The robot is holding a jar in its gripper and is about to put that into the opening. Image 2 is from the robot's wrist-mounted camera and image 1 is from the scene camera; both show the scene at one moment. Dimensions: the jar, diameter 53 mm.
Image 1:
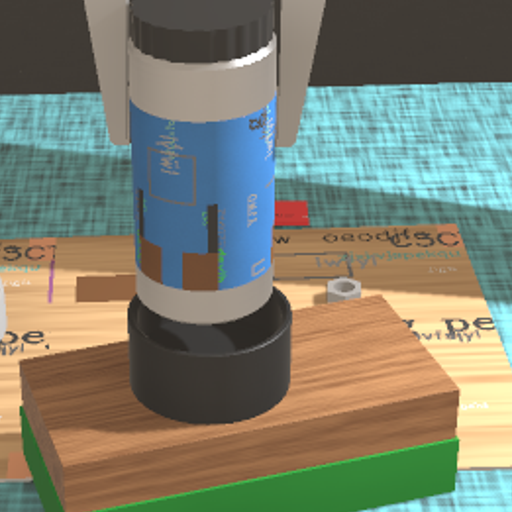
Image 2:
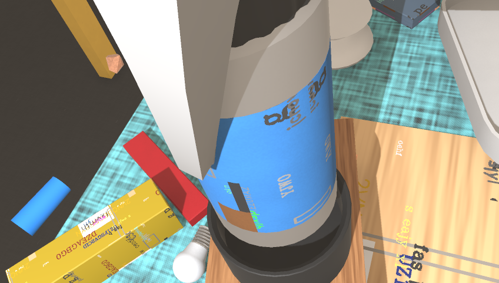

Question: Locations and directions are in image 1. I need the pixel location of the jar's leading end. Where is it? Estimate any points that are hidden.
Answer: (204, 290)
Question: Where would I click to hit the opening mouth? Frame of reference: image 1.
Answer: (209, 310)
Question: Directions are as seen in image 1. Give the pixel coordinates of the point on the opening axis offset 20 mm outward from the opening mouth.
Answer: (208, 266)
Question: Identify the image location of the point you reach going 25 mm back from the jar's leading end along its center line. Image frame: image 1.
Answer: (203, 234)
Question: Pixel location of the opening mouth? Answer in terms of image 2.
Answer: (277, 204)
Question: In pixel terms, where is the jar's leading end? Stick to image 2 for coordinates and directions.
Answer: (274, 190)
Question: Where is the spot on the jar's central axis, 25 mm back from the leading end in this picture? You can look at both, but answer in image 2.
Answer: (266, 159)
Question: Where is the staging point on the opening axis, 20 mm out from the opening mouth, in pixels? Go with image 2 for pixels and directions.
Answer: (271, 182)
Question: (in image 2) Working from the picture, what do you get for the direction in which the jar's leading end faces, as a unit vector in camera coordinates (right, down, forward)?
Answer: [0.17, 0.57, 0.80]
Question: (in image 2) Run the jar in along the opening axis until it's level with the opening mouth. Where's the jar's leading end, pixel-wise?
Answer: (277, 200)
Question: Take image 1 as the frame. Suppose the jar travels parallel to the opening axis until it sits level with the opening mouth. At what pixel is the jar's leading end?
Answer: (204, 311)
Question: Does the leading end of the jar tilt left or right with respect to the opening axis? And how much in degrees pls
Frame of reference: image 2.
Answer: 0.0°
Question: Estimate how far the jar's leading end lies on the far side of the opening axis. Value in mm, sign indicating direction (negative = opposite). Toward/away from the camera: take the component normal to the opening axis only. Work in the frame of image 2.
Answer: 1.8
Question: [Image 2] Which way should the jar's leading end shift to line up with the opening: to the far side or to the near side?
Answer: near side
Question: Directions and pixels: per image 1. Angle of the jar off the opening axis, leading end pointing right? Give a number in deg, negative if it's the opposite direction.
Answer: 0.0
